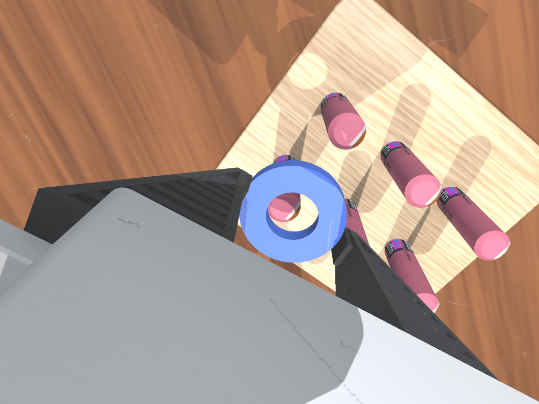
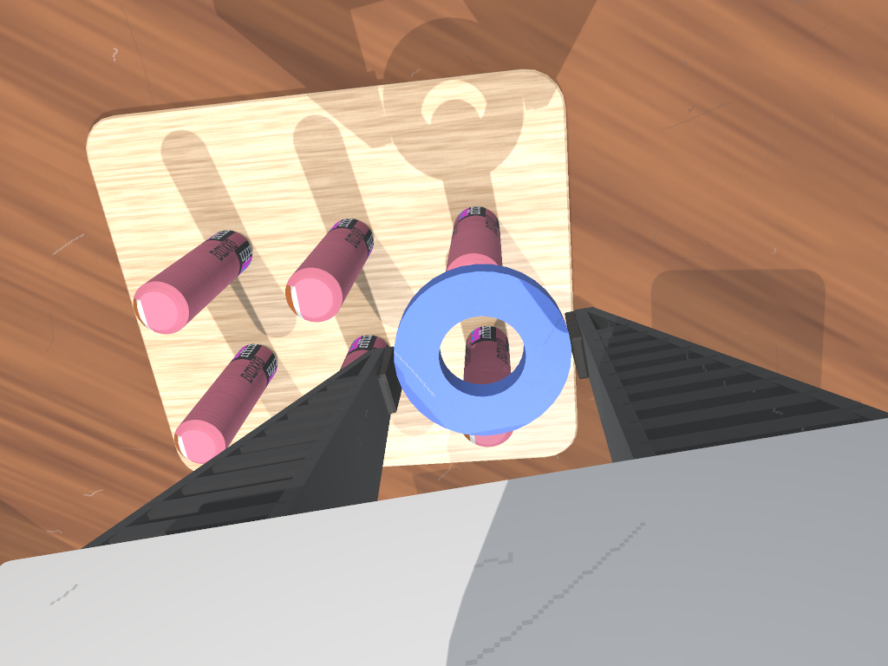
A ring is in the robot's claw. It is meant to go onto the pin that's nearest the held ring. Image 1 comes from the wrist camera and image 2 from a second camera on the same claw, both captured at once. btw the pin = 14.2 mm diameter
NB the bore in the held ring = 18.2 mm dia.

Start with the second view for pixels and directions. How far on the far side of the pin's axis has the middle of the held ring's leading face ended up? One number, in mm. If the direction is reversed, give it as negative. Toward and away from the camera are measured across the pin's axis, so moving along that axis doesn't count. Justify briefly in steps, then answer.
The second view: leading end at x=481, y=346, pin at x=473, y=284
The first view: leading end at x=293, y=209, pin at x=283, y=208
Let g be the gap along the axis, d the offset away from the second view's camera, and s the offset to the right in the second view
s ≈ 2.3 mm
In the second view it looks 13.3 mm out along the axis: 0.33 g + 0.94 d - 0.02 s = 13.3
In the first view it looks 0.0 mm out along the axis: 0.41 g - 0.69 d - 0.6 s = 0.0
Solving: g = 17.1 mm, d = 8.2 mm
Final answer: 8.2
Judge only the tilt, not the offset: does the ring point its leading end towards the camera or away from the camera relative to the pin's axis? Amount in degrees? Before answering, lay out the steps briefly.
Leading end at x=481, y=346
10 mm back along its center line: x=482, y=364
If it were straight, that would be at x=481, y=366
The difference has a component of 2.1 px towards the camera
At about 4.41 px/mm, that's 2.1 / 4.41 = 0.5 mm
Its tail end leans asin(0.5 / 10) = 3° that way, so its leading end points away from the camera
Final answer: away, 3°
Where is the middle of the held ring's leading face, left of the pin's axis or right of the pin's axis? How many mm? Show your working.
Leading end at x=481, y=346, pin at x=473, y=284
Gap along the axis ≈ 17.2 mm
Pushed straight on, it lands at x=482, y=317
Its miss has a component of 9.7 px right
Scale that way ≈ 4.19 px/mm
Offset = 9.7 / 4.19 = 2.3 mm
Final answer: right, 2.3 mm
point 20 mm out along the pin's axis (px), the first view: x=281, y=231
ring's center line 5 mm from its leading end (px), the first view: x=292, y=215
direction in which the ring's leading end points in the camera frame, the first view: [0.11, -0.41, 0.91]
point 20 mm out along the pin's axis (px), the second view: x=471, y=315
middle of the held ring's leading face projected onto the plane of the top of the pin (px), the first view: x=293, y=191
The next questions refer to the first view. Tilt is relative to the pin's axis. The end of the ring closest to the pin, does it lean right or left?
It leans right.
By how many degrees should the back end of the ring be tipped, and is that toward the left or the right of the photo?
3°, toward the right.
